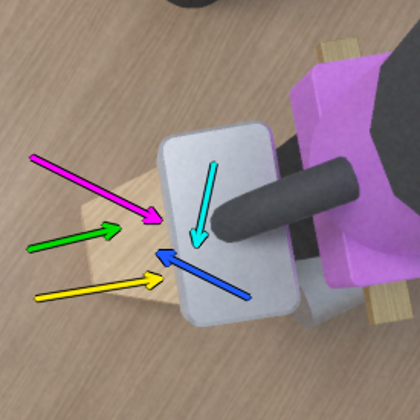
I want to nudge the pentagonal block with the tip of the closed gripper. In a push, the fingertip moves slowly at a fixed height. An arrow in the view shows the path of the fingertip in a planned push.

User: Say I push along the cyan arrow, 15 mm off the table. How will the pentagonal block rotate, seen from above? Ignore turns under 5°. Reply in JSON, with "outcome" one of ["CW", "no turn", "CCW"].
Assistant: {"outcome": "CW"}
